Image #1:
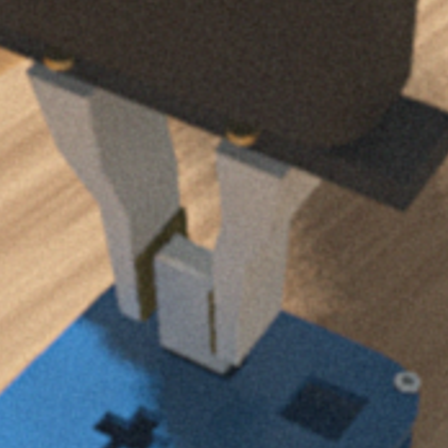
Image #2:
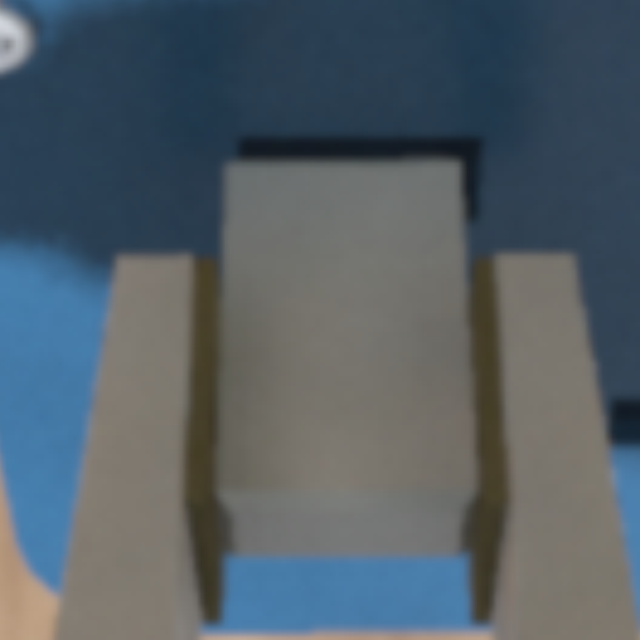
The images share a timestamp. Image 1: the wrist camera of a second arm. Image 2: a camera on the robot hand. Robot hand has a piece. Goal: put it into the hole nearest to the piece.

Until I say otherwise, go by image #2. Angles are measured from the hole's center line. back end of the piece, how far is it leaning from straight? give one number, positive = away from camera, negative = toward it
+6°
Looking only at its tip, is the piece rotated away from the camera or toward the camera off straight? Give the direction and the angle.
Toward the camera, 6°
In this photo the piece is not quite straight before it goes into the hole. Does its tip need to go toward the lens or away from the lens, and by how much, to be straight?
Away from the lens, 6°
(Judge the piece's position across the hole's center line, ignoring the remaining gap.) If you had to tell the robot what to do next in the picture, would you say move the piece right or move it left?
I'd say move it right.
